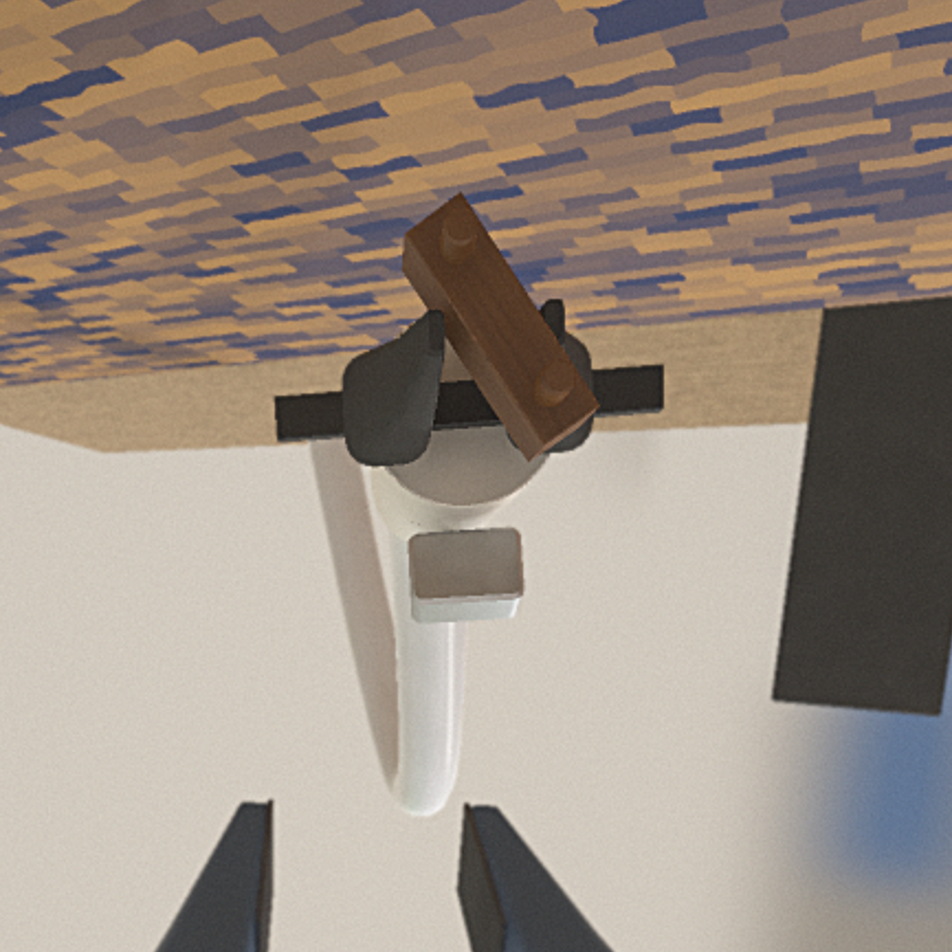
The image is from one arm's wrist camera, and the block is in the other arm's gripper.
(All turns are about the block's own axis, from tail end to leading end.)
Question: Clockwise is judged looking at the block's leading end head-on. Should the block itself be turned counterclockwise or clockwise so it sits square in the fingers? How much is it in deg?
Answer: 31° clockwise
